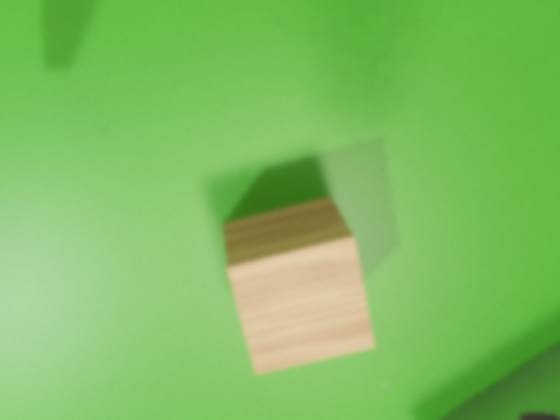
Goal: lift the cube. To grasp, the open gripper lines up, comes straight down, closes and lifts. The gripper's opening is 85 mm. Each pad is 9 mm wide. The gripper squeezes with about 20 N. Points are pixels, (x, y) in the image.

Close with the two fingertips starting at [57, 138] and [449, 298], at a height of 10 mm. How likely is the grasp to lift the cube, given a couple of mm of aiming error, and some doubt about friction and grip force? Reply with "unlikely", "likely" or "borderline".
unlikely
